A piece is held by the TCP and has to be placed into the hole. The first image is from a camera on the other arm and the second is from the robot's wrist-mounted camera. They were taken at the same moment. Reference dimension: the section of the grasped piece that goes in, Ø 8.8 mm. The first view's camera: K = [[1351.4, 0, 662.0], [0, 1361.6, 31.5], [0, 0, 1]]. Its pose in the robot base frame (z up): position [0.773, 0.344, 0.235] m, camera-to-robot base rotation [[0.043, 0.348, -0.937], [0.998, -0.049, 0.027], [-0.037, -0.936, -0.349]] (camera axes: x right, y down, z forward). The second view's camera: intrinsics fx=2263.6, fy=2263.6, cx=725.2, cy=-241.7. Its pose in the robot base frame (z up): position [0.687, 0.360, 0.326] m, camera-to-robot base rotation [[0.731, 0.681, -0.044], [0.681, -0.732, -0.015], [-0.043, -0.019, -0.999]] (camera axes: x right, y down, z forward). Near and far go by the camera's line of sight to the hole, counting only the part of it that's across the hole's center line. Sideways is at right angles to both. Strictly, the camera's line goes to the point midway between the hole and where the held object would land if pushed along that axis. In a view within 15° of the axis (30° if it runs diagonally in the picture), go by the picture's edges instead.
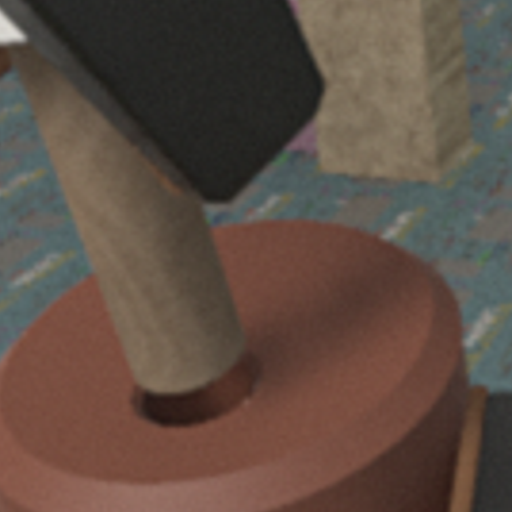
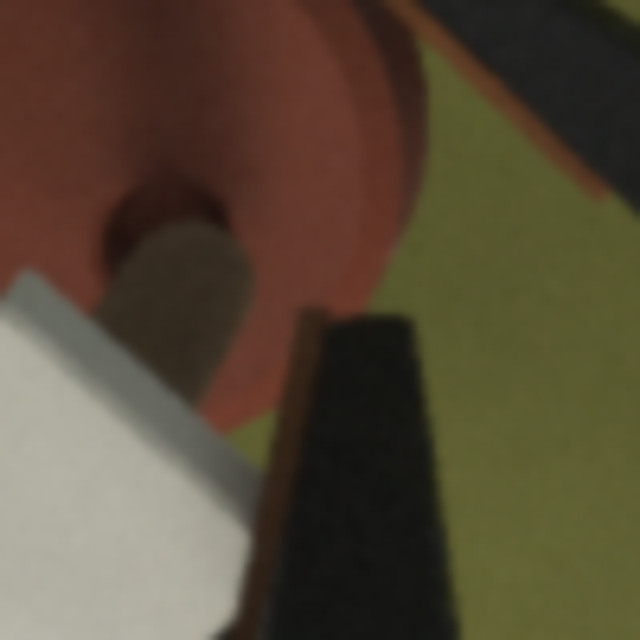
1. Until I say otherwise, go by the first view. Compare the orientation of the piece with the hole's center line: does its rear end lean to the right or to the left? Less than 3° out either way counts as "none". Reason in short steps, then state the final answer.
Tip at (193, 363)
20 mm back along its center line: (120, 157)
If it were straight, that would be at (144, 146)
The difference has a component of 25.7 px to the left
At about 14.5 px/mm, that's 25.7 / 14.5 = 1.8 mm
Its rear end leans asin(1.8 / 20) = 5° that way, so its tip points to the right
=> left

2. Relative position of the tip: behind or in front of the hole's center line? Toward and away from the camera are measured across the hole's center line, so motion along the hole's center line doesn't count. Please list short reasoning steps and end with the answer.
The first view: tip at (193, 363), hole at (197, 384)
The second view: tip at (194, 278), hole at (164, 246)
Let g be the gap along the axis, d the offset away from the first view's camera, and s the offset to the right in the first view
s ≈ 0.1 mm
In the first view it looks 1.7 mm out along the axis: 0.81 g + 0.59 d = 1.7
In the second view it looks 3.0 mm across the axis (right is positive): -0.92 d - 0.38 s = 3.0
Solving: g = 4.5 mm, d = -3.3 mm
=> in front

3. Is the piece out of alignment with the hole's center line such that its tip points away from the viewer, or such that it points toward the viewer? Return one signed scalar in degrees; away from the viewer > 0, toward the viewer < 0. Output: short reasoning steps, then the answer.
Tip at (193, 363)
20 mm back along its center line: (120, 157)
If it were straight, that would be at (144, 146)
The difference has a component of 4.0 px toward the viewer
At about 6.11 px/mm, that's 4.0 / 6.11 = 0.7 mm
Its rear end leans asin(0.7 / 20) = 2° that way, so its tip points away from the viewer
=> 2
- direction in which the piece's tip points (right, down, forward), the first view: [0.10, 0.87, 0.48]
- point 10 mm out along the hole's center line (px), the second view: (128, 285)
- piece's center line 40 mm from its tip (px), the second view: (19, 562)
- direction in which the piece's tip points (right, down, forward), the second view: [-0.01, -0.13, 0.99]
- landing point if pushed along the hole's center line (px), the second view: (209, 261)
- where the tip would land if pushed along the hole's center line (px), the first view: (203, 407)
